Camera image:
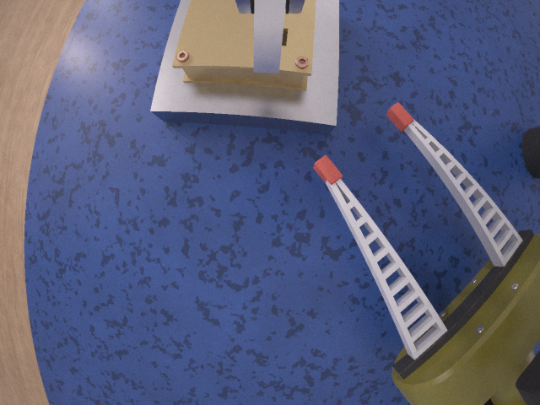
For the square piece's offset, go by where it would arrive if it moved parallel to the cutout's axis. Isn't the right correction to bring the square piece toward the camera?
No
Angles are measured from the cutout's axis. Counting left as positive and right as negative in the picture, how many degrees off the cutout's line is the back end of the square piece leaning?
-3°
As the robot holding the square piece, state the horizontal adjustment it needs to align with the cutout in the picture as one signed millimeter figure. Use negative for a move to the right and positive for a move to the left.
-4.6 mm
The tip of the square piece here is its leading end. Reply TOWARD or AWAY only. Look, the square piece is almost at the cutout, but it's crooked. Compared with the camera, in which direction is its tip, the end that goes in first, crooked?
TOWARD
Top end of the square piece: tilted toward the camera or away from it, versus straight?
Away
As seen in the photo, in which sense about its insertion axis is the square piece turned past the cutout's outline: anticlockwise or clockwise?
anticlockwise
